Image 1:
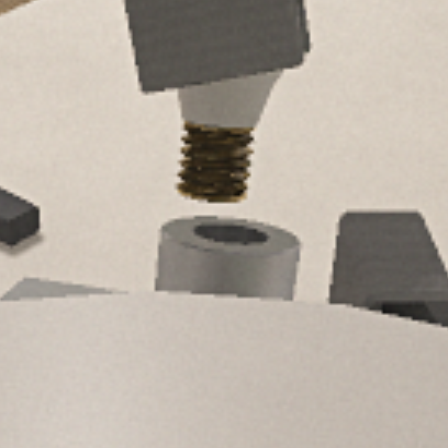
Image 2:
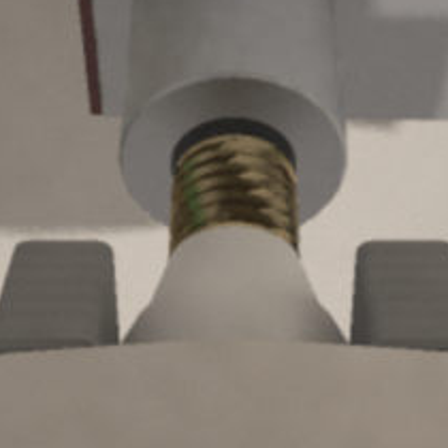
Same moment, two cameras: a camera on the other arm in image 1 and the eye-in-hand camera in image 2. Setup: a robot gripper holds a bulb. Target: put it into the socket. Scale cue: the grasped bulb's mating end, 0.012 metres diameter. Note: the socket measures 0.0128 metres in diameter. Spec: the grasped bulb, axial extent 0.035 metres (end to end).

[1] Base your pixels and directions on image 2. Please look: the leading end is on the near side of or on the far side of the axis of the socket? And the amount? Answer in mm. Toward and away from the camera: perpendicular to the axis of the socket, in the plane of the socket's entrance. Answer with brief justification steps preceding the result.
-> Image 2: leading end at x=234, y=179, socket at x=233, y=166
Image 1: leading end at x=211, y=194, socket at x=230, y=233
Let g be the gap along the axis, d the offset away from image 2's camera, and s the offset to the right in image 2
s ≈ 0.1 mm
In image 2 it looks 1.3 mm out along the axis: 0.68 g + 0.73 d = 1.3
In image 1 it looks 5.9 mm out along the axis: 0.97 g - 0.02 d + 0.25 s = 5.9
Solving: g = 6.0 mm, d = -3.8 mm
Answer: Near side, 3.8 mm
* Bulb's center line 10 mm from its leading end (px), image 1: x=218, y=133
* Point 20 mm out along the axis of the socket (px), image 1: x=245, y=111
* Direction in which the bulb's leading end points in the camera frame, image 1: [-0.09, 0.94, 0.32]
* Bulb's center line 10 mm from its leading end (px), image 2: x=234, y=257
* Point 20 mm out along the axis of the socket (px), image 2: x=233, y=319
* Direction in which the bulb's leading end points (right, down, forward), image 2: [0.00, -0.78, 0.62]
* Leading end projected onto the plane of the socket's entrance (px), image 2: x=233, y=137
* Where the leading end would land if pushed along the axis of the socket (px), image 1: x=207, y=230
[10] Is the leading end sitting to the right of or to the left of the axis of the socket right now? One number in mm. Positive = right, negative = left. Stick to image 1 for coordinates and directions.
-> -3.8
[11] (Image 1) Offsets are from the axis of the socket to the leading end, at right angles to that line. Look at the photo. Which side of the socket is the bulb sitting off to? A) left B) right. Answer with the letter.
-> A
